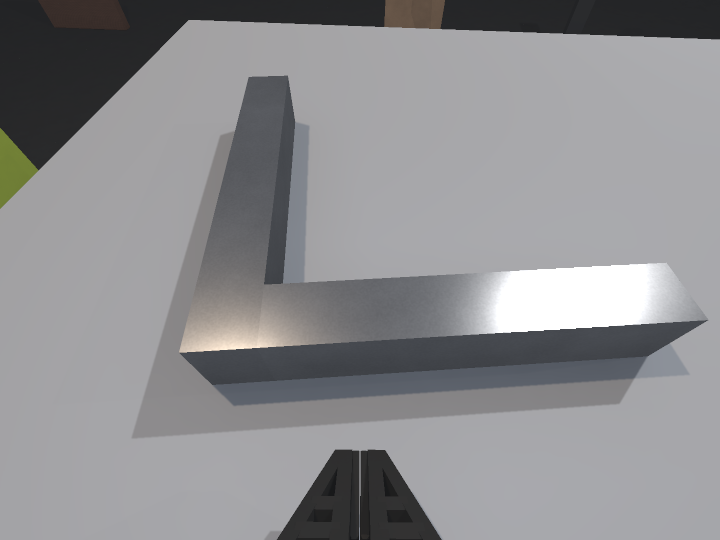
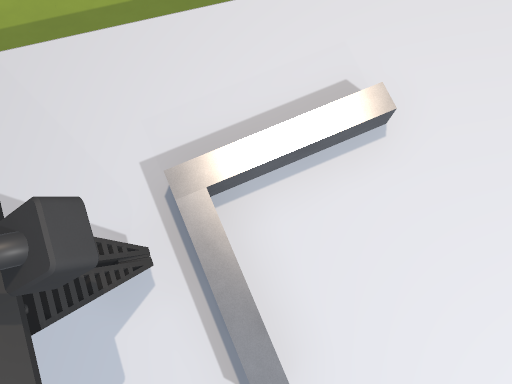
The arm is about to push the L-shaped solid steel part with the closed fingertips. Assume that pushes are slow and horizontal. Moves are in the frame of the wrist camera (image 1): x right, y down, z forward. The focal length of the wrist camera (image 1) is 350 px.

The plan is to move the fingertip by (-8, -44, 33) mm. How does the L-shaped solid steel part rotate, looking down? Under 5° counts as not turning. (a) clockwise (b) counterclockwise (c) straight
c

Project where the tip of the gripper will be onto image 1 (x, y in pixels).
(335, 294)

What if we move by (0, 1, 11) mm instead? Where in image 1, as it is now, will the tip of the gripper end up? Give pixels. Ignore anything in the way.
(359, 459)

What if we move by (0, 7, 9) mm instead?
(359, 483)

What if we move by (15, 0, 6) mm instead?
(416, 464)

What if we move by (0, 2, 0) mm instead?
(359, 486)

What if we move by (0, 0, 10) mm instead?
(359, 456)

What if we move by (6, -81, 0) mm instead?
(385, 157)
